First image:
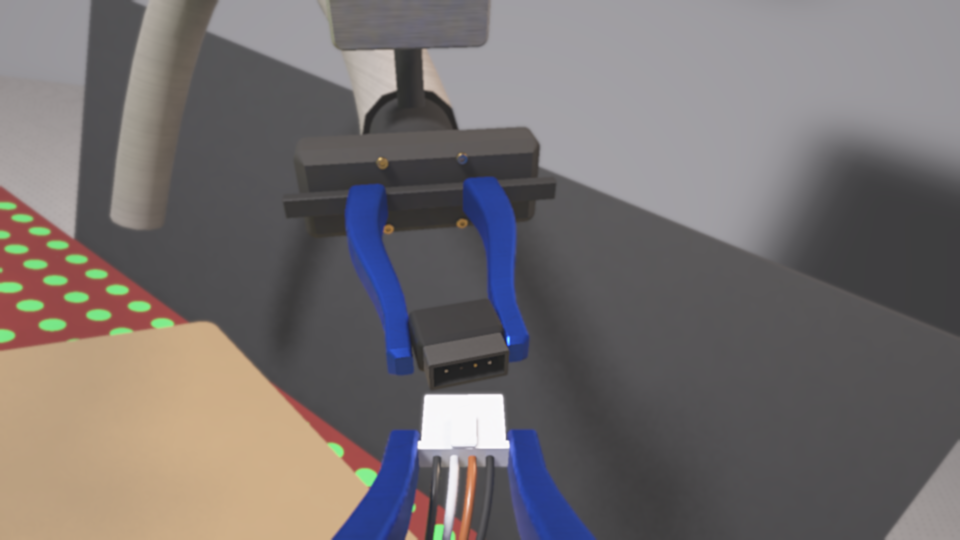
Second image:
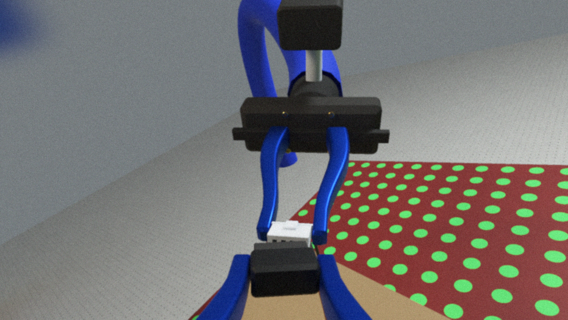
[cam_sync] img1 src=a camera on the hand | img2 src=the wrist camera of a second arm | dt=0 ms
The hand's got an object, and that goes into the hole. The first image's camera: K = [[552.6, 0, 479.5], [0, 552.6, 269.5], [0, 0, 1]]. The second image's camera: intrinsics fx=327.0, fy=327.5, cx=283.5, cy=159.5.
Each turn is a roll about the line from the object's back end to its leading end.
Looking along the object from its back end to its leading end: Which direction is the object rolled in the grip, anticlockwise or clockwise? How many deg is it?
0°
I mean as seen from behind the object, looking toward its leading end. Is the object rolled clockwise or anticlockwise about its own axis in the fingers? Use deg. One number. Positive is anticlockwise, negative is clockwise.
0
